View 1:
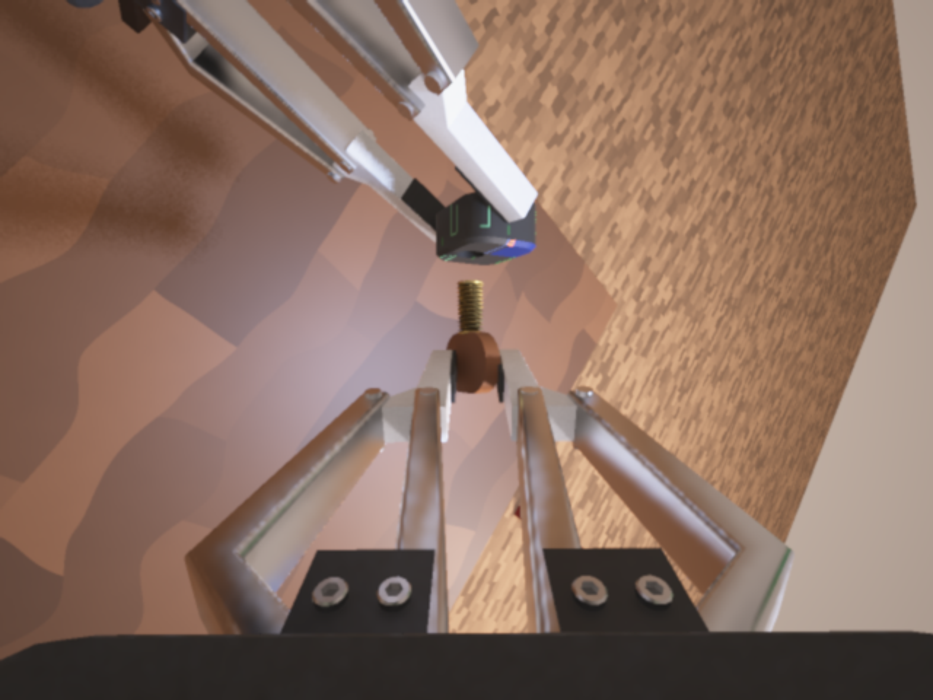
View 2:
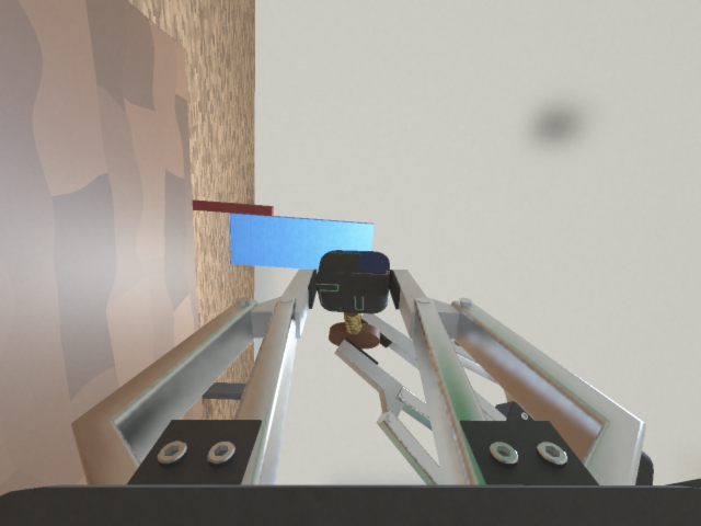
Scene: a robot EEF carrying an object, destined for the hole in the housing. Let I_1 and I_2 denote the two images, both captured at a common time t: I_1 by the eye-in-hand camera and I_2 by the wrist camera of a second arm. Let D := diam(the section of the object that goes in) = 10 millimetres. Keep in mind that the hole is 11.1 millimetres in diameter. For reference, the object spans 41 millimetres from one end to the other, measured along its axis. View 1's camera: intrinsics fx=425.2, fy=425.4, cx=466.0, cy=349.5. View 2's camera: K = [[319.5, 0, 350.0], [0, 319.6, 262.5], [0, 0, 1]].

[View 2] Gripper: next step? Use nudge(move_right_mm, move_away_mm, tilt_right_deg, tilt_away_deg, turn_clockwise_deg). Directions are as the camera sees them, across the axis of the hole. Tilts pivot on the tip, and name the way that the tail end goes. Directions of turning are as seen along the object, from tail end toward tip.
nudge(0.0, 0.0, 0, 0, 0)
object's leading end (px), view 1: [470, 282]
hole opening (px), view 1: [470, 254]
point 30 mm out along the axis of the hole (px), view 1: [470, 335]
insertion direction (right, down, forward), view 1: [0.00, -1.00, 0.01]
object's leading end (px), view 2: [351, 309]
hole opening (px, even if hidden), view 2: [351, 299]
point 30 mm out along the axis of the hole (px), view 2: [353, 327]
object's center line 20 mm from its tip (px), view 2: [353, 327]
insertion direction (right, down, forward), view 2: [-0.05, -0.66, -0.75]
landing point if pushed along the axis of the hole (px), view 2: [351, 299]
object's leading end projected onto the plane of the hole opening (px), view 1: [470, 254]
